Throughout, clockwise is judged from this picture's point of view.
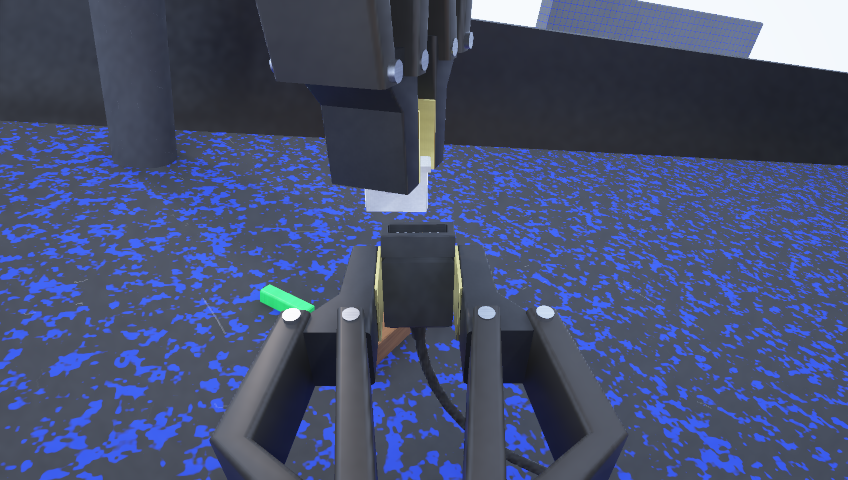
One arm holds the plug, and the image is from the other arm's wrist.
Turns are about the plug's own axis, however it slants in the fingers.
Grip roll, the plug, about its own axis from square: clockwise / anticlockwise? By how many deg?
Anticlockwise, 22 degrees
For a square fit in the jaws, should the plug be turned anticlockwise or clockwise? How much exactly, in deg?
Clockwise, 22 degrees
